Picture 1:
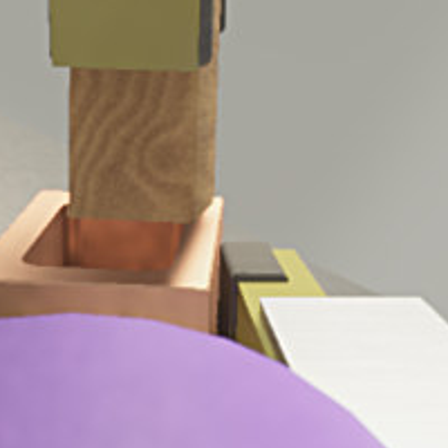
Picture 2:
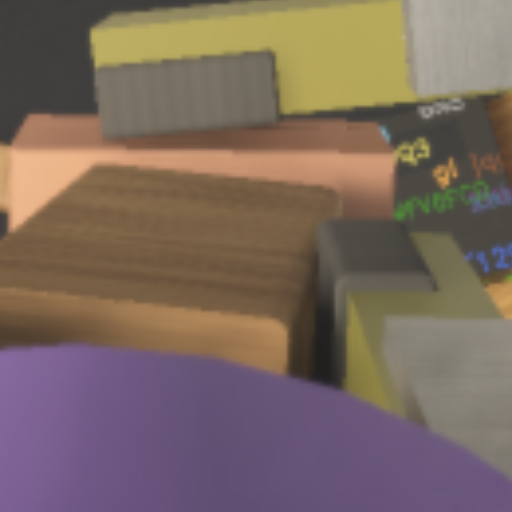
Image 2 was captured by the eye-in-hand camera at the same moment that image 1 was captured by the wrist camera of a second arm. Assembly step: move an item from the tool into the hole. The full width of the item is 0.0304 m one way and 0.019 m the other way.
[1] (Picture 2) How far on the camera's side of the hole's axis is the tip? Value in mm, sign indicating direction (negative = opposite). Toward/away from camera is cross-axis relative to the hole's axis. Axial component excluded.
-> 6
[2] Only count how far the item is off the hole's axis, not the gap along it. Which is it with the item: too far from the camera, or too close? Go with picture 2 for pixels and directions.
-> Too close to the camera, 6 mm.
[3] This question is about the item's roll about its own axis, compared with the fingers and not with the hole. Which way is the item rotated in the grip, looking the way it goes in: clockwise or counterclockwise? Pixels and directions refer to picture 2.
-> clockwise
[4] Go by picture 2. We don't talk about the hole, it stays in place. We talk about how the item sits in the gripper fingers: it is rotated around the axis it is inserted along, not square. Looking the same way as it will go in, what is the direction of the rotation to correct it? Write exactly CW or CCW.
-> CCW
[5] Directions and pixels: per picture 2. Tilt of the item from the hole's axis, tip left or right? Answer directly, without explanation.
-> Right
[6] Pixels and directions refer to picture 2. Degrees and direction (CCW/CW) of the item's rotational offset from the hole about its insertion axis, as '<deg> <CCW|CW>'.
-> 3.1 CW
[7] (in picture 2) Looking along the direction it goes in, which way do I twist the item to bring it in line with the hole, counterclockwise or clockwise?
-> Twist it 3.1° counterclockwise.
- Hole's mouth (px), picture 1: (111, 232)
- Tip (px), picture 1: (147, 208)
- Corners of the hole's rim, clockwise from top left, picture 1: (64, 200), (189, 205), (170, 272), (15, 265)
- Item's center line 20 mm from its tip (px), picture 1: (150, 83)
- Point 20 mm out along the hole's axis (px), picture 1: (110, 111)
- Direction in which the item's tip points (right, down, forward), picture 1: [-0.03, 0.99, 0.13]
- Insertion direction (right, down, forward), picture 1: [-0.03, 0.95, 0.30]
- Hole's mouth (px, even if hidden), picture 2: (202, 290)
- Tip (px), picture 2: (208, 253)
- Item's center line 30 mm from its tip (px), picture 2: (157, 328)
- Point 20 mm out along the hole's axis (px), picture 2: (203, 341)
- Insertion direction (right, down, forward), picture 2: [-0.08, -0.22, 0.97]
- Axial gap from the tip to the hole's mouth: 4 mm
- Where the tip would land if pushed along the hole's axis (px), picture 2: (207, 243)
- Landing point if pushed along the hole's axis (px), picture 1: (147, 234)
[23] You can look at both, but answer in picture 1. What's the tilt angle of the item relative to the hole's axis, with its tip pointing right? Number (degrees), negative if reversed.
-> -1.2
